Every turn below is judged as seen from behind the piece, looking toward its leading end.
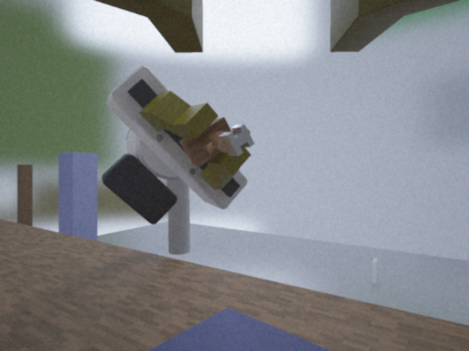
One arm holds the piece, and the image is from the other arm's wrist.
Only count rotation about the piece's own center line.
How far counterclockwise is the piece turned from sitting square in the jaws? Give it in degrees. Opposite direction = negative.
+13.0
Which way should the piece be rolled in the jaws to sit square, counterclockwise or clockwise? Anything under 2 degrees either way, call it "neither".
clockwise
